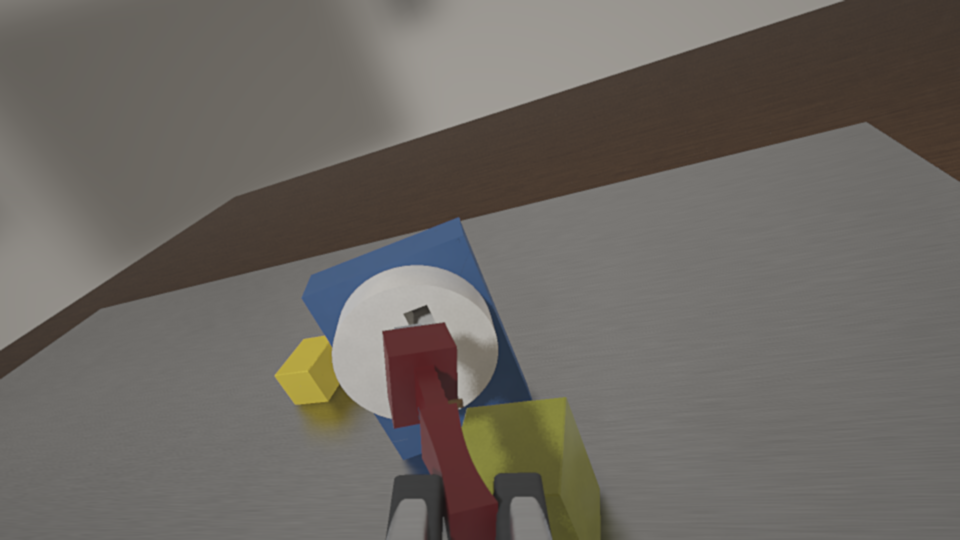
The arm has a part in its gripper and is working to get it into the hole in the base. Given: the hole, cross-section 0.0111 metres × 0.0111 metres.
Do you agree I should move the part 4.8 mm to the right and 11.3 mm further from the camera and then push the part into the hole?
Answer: No. Swing the part's rear end 9° to the left and 5° further from the camera, pivoting on its tip. Roll it 21° anticlockwise, as seen from its rear end. Then make that move, and push it straight in.
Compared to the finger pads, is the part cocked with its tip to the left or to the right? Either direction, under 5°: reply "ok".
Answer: Left
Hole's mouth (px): (420, 319)
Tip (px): (407, 335)
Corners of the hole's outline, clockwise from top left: (402, 313), (426, 304), (436, 324), (413, 333)
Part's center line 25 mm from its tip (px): (419, 372)
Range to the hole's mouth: 21.3 cm
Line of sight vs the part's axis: 30°
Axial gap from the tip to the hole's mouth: 29.8 mm
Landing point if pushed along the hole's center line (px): (408, 296)
